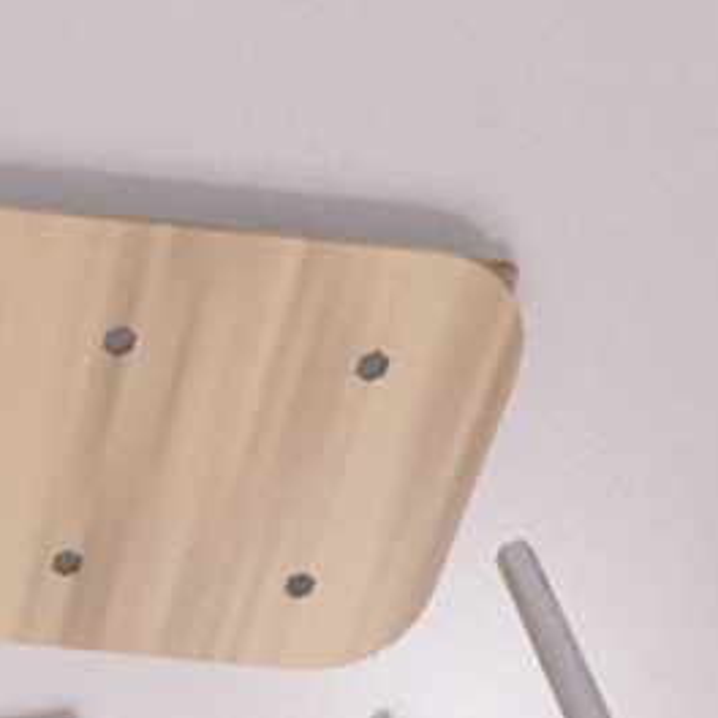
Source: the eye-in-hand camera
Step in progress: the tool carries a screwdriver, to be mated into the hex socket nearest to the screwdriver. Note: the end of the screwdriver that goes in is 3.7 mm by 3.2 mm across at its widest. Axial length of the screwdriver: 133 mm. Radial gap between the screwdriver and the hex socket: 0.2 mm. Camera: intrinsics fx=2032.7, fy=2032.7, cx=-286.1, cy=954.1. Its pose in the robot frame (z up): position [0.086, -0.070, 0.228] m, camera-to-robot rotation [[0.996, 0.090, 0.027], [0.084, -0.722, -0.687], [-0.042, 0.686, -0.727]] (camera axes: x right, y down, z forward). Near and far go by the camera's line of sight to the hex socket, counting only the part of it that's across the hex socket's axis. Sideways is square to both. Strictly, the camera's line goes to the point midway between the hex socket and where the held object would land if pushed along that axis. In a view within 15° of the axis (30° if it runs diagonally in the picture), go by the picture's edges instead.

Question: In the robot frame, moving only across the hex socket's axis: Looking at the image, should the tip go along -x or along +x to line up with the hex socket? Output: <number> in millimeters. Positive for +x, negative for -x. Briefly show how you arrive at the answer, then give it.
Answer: Move right ≈ -5.6 mm, along [0.80, 0.60, 0.00]
Move farther from the camera ≈ -0.9 mm, along [0.60, -0.80, 0.00]
x: -5.6 × 0.8 + -0.9 × 0.6 = -5.0 mm
Answer: -5.0
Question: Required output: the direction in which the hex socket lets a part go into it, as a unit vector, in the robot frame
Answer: [0.00, 0.00, -1.00]
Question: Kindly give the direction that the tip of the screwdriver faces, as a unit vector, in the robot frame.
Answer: [0.00, 0.00, -1.00]
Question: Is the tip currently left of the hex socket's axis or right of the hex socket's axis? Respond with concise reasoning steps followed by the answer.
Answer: Tip at (513, 552), hex socket at (372, 366)
Gap along the axis ≈ 43.6 mm
Pushed straight in, it lands at (422, 349)
Its miss has a component of 52.3 px right
Scale that way ≈ 9.31 px/mm
Offset = 52.3 / 9.31 = 5.6 mm
Answer: right
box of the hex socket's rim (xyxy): [355, 350, 389, 381]
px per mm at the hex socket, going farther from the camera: 7.4
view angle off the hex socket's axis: 31°
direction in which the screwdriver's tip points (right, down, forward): [0.04, -0.69, 0.73]
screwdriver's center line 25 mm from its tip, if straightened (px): (579, 700)
